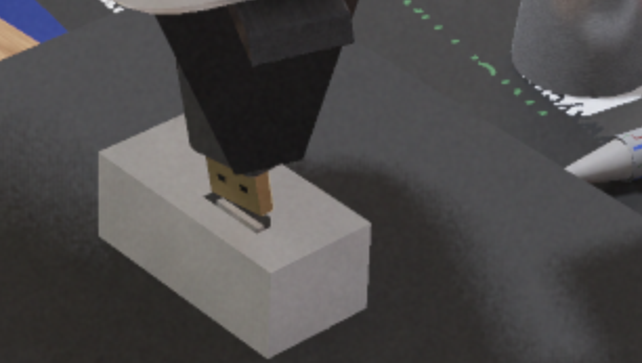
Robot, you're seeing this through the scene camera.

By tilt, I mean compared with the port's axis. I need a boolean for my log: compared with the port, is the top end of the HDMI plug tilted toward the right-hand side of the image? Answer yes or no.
no

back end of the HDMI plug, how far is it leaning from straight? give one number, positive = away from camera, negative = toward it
+4.9°

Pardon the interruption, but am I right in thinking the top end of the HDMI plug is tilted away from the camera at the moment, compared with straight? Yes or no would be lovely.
Yes

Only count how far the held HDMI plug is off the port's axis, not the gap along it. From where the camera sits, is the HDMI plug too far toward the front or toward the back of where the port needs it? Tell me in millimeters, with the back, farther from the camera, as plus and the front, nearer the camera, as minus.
-5.0 mm

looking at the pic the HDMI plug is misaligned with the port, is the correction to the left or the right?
to the left

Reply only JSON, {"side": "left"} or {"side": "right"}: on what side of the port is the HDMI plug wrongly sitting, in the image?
{"side": "right"}
